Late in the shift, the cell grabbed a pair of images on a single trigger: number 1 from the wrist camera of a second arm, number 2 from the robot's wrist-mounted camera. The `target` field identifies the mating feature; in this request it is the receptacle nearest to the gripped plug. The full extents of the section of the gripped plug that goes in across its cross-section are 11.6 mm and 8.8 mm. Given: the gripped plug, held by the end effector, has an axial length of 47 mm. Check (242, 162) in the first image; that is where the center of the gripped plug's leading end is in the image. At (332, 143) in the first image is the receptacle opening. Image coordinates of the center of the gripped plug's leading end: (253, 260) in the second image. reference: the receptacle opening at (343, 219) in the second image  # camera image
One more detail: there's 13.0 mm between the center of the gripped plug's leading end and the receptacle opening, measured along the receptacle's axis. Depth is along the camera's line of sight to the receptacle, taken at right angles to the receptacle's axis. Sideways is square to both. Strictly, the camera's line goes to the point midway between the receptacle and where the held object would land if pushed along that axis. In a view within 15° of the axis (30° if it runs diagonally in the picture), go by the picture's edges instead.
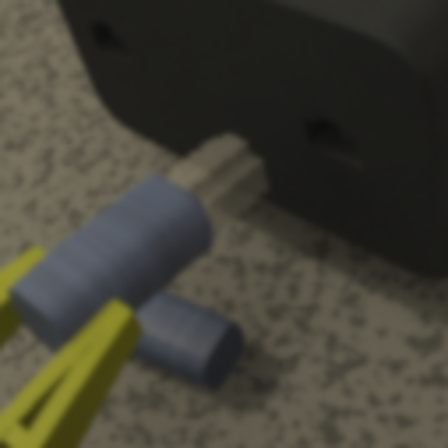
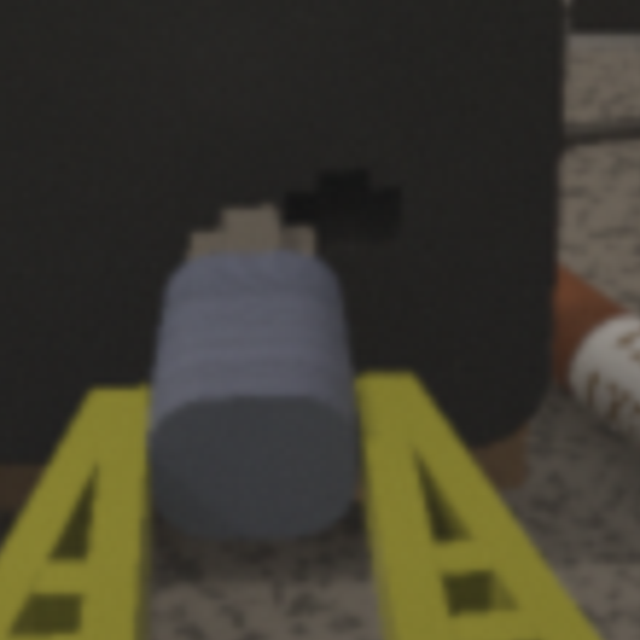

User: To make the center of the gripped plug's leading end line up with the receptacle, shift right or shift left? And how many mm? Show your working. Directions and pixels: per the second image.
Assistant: Tip at (253, 260), receptacle at (343, 219)
Gap along the axis ≈ 13.0 mm
Pushed straight in, it lands at (250, 203)
Its miss has a component of 91.0 px left
Scale that way ≈ 9.54 px/mm
Offset = 91.0 / 9.54 = 9.5 mm
Final answer: right, 9.5 mm
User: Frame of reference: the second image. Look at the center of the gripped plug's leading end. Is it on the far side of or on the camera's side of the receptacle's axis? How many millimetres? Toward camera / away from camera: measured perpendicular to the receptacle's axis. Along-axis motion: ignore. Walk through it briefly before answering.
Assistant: The second image: tip at (253, 260), receptacle at (343, 219)
The first image: tip at (242, 162), receptacle at (332, 143)
Let g be the gap along the axis, d the offset away from the second image's camera, and s the offset to the right in the second image
s ≈ -9.5 mm
In the second image it looks 2.5 mm out along the axis: 0.45 g + 0.89 d + 0.05 s = 2.5
In the first image it looks 13.2 mm out along the axis: 0.88 g + 0.36 d - 0.32 s = 13.2
Solving: g = 12.8 mm, d = -3.1 mm
Final answer: camera's side, 3.1 mm
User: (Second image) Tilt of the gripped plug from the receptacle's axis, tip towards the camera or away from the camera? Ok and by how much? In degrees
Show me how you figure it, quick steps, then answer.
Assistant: Tip at (253, 260)
30 mm back along its center line: (253, 379)
If it were straight, that would be at (264, 427)
The difference has a component of 46.1 px towards the camera
At about 10.05 px/mm, that's 46.1 / 10.05 = 4.6 mm
Its back end leans asin(4.6 / 30) = 9° that way, so its tip points away from the camera
Final answer: away, 9°
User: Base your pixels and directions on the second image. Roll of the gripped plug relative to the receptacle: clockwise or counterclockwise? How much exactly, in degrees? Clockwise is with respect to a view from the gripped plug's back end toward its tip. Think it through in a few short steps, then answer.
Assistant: Across its tip, its midline runs from (194, 262) to (313, 257)
Matched to the receptacle, that would run from (194, 261) to (313, 258)
So it's rolled about 1° counterclockwise
Final answer: counterclockwise, 1°
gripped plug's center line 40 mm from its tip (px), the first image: (71, 300)
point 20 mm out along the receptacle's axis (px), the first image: (261, 219)
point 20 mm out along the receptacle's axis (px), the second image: (360, 311)
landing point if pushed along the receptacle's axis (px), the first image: (288, 115)
